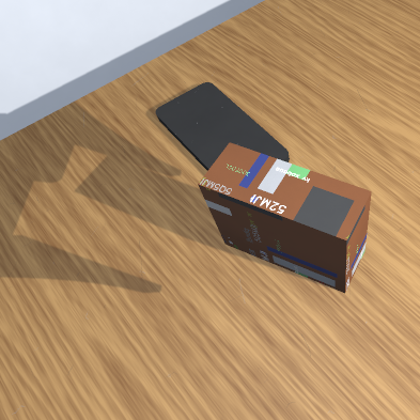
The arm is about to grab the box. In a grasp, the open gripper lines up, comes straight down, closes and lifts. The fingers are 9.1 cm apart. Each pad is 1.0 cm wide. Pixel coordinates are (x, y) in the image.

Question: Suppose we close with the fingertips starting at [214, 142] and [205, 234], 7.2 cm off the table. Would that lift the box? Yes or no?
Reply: No
